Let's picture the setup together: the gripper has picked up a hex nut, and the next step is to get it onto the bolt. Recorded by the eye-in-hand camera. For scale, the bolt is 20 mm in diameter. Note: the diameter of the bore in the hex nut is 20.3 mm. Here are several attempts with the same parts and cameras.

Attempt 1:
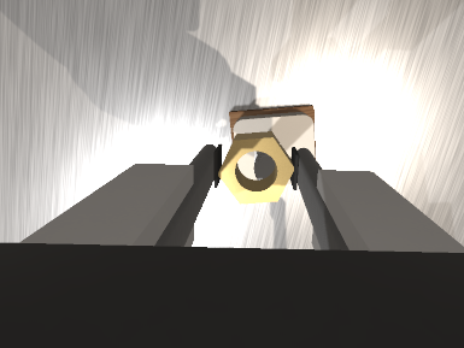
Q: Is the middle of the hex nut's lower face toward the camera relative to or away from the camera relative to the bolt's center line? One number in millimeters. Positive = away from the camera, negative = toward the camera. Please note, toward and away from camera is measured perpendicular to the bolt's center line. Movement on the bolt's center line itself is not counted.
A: -7.6
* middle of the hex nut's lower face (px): (256, 162)

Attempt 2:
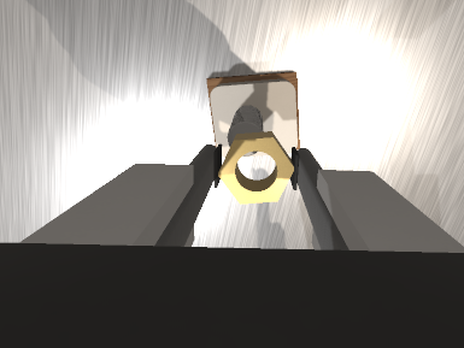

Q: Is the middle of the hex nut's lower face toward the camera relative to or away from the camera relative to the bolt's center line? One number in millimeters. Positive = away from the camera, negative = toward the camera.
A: 11.1
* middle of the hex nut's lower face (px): (256, 162)

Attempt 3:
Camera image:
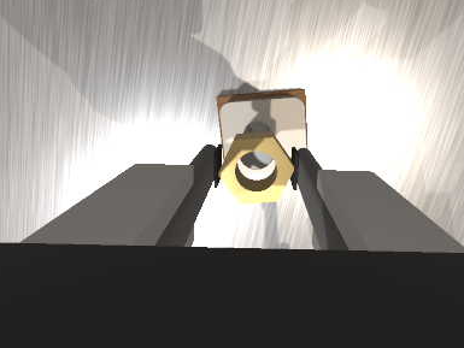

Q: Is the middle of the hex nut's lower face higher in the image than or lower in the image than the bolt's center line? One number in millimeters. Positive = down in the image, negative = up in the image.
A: 5.3
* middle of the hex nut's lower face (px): (256, 162)

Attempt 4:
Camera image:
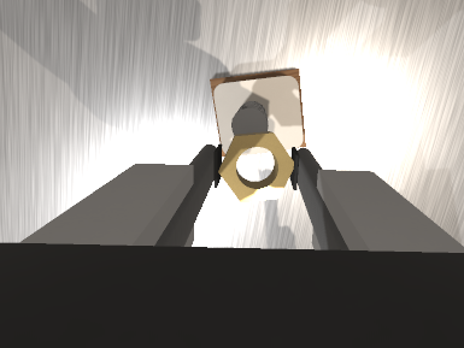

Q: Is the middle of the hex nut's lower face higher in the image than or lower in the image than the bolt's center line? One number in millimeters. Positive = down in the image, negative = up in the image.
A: 19.1
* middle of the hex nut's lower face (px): (255, 162)

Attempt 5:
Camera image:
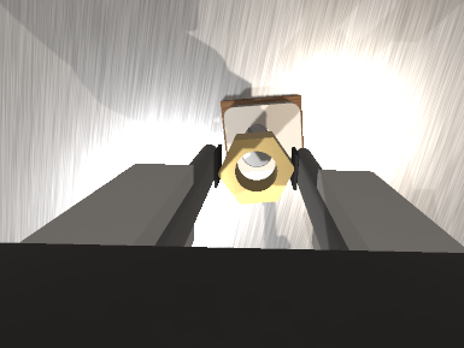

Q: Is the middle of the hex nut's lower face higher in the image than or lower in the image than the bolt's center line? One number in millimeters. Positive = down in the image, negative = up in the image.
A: 0.0
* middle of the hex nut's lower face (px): (256, 162)

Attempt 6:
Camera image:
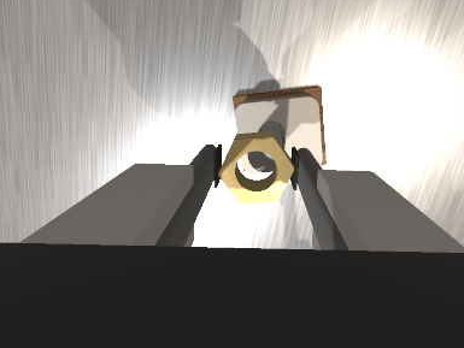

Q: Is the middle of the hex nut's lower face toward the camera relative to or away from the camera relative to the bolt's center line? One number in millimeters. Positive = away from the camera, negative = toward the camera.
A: 4.1
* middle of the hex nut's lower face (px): (256, 162)

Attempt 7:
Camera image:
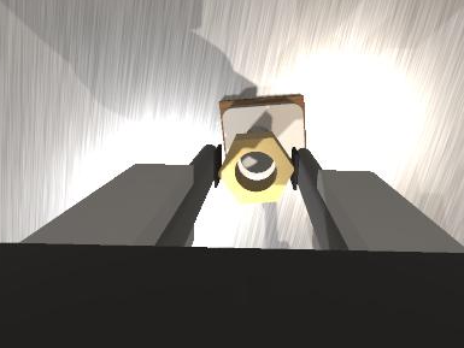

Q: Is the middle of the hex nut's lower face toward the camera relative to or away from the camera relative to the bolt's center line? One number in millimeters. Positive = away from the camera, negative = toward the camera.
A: -0.1
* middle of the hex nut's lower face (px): (256, 162)

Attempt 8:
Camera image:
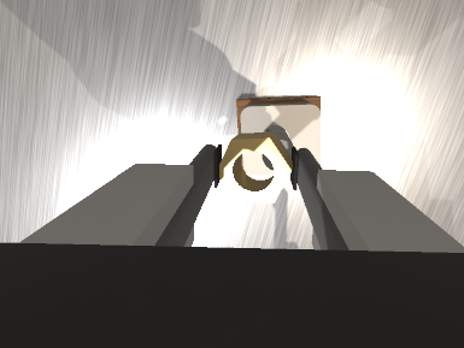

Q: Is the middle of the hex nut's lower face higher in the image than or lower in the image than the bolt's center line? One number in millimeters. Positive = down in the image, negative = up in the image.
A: 1.0
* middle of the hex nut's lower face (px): (259, 162)
